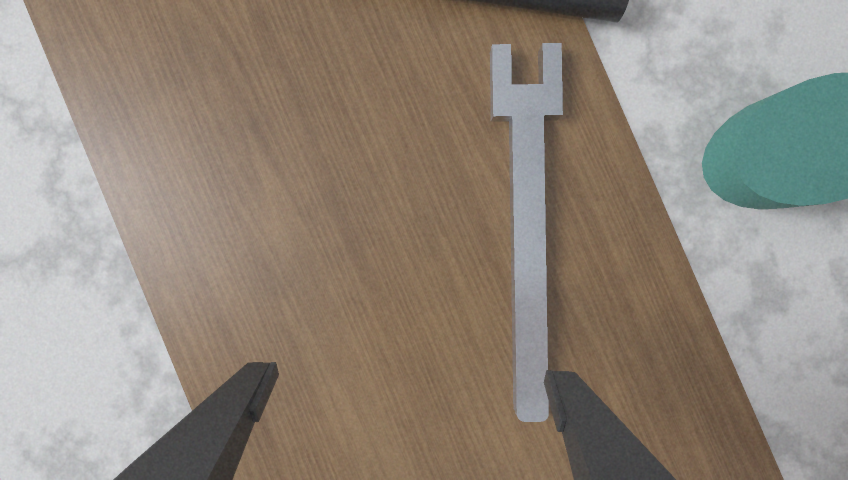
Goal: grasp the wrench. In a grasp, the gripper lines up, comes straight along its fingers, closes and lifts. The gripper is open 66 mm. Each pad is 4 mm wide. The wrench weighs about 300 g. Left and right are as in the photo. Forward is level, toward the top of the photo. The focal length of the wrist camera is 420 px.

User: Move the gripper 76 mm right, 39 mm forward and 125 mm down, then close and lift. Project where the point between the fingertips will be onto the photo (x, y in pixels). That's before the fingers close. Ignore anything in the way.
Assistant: (563, 230)

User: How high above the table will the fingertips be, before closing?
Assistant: 8 mm

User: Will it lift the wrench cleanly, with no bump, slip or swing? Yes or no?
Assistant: Yes
